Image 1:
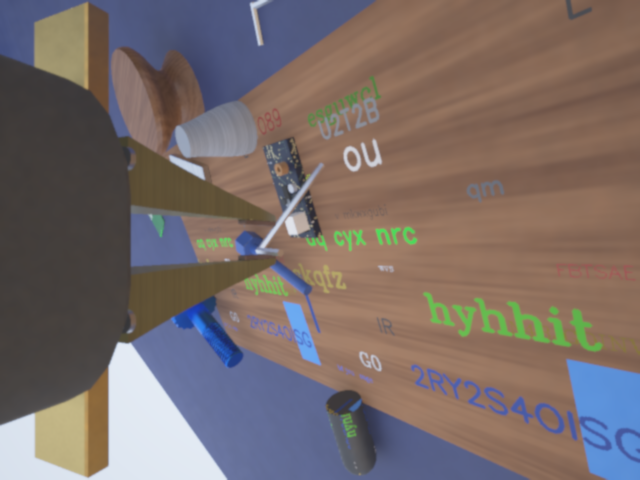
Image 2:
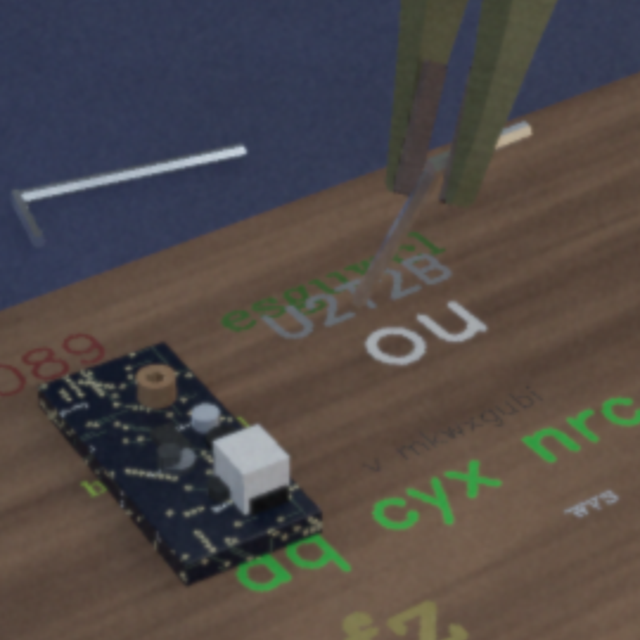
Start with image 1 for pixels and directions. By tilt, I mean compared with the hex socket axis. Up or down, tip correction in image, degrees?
Down 31°
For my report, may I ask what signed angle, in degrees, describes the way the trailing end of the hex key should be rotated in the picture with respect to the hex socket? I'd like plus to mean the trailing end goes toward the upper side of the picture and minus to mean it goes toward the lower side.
+31°
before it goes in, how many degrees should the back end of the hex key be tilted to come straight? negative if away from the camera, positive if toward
+4°
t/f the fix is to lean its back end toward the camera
true
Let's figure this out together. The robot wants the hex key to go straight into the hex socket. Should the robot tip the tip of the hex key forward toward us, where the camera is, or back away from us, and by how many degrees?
Back away from us, 4 degrees.
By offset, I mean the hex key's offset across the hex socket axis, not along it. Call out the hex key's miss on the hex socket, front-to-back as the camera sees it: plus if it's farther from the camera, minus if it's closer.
-42.0 mm
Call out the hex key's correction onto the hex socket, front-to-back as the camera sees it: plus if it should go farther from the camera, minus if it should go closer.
+42.0 mm
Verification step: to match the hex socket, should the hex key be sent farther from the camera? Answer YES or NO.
YES
